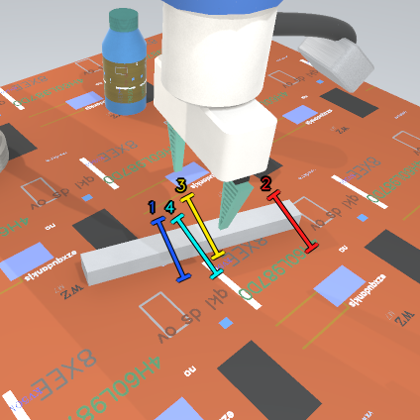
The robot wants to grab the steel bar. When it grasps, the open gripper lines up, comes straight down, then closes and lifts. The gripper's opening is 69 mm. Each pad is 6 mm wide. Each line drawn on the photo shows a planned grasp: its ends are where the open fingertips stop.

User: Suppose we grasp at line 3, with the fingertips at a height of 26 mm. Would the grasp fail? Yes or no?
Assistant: Yes
